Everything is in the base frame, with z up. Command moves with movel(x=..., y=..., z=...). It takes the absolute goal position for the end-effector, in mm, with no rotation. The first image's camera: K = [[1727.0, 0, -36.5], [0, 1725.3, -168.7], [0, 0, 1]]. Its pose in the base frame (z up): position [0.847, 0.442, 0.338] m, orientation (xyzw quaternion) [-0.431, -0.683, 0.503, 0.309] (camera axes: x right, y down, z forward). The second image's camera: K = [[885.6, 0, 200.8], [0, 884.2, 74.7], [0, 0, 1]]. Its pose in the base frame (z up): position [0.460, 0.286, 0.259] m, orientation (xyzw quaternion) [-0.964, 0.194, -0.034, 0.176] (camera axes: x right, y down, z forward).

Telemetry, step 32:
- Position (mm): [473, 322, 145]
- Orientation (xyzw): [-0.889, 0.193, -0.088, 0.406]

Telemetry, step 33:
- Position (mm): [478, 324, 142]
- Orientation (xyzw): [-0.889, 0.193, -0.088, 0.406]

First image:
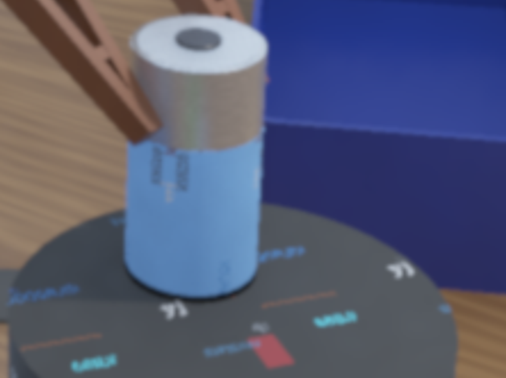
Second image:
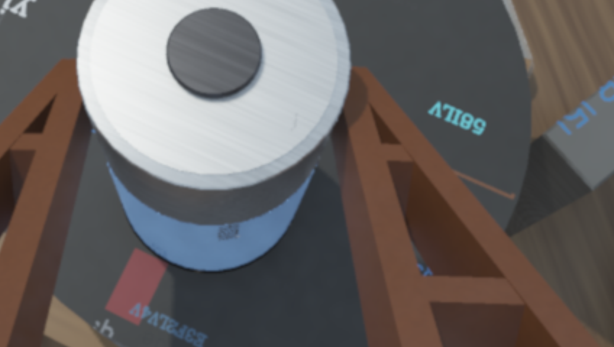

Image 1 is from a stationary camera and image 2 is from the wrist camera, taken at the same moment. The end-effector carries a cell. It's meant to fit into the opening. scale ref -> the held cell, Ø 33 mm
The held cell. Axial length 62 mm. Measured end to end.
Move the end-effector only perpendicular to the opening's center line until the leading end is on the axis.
movel(x=478, y=324, z=142)
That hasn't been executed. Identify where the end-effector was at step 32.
[473, 322, 145]
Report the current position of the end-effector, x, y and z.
[478, 324, 142]
